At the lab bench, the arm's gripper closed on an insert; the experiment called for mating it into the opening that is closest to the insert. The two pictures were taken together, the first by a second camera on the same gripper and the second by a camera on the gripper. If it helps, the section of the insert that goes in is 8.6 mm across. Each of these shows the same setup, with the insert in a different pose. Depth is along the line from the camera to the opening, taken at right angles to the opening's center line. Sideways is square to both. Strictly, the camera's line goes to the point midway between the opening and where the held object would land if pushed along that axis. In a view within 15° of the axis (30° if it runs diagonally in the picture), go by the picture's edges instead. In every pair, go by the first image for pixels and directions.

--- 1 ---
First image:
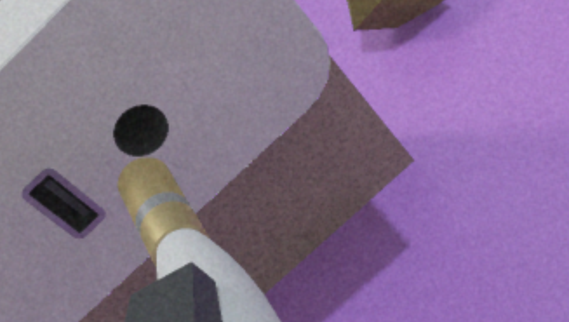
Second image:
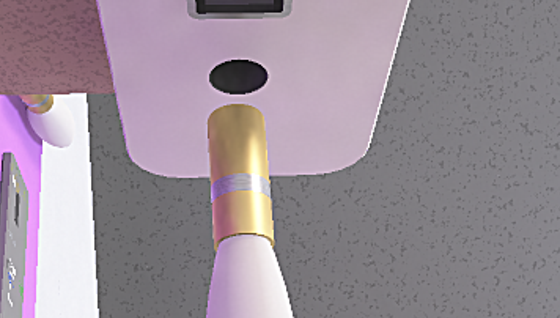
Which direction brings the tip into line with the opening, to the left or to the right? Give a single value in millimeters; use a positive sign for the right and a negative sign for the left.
3.6
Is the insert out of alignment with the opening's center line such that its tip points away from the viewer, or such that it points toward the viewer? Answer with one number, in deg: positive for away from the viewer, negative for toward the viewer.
1

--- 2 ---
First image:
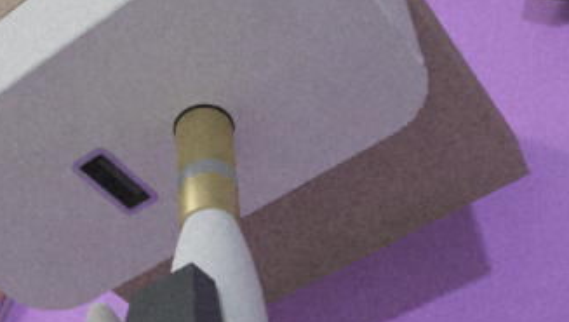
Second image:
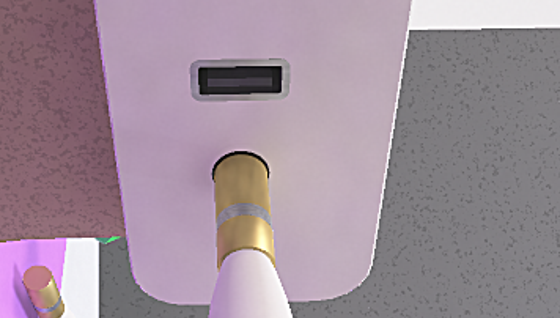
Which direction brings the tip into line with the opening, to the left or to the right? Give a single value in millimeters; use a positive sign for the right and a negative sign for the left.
0.0
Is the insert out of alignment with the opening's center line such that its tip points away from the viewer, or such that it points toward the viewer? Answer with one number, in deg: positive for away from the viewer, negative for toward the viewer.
0

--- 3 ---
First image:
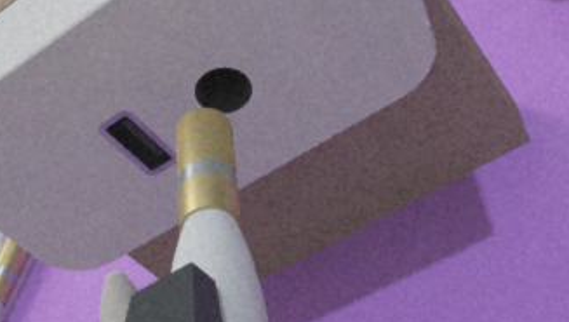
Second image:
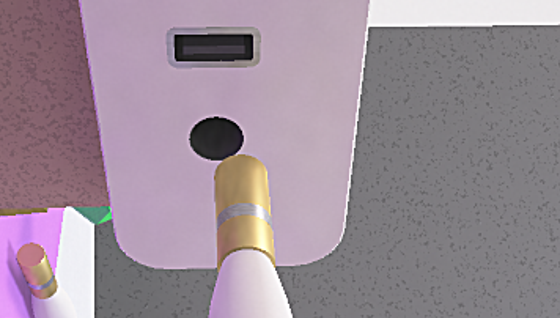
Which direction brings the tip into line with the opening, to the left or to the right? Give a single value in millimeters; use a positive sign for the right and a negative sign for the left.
3.5
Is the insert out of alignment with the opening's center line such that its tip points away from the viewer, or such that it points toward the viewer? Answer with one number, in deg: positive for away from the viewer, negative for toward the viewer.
0
